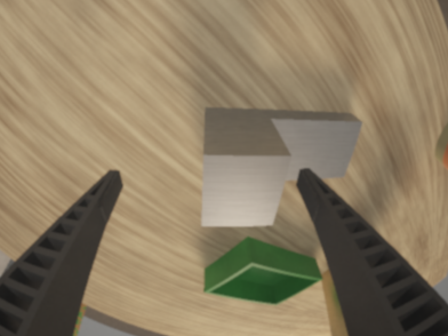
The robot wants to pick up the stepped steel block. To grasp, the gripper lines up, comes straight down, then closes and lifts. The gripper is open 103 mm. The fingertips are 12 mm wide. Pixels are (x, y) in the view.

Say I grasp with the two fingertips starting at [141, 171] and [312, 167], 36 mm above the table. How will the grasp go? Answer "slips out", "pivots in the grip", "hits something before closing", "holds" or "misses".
holds
